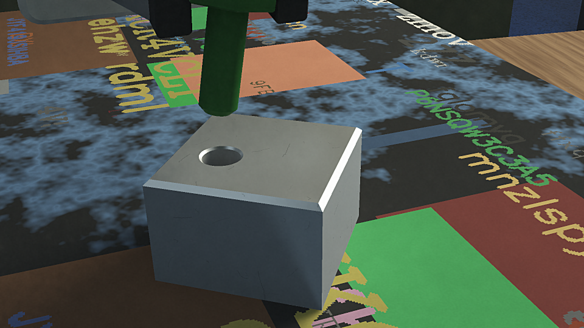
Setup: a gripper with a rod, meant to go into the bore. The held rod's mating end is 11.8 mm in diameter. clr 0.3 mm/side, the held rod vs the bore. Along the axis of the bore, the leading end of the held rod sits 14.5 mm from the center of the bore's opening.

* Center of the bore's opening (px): [221, 155]
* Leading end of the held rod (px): [217, 112]
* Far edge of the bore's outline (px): [220, 147]
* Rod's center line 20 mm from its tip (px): [224, 47]
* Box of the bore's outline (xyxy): [201, 147, 240, 164]
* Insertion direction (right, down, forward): [0.01, 0.88, 0.47]
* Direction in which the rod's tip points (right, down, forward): [-0.14, 0.92, 0.36]
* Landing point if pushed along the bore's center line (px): [220, 154]
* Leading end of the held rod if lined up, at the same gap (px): [218, 113]

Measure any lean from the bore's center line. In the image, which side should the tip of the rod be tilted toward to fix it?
Right

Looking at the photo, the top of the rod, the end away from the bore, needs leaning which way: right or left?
left

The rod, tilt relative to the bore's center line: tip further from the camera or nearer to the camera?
Nearer

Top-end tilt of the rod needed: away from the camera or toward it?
The top end needs tilting 6° toward the camera.
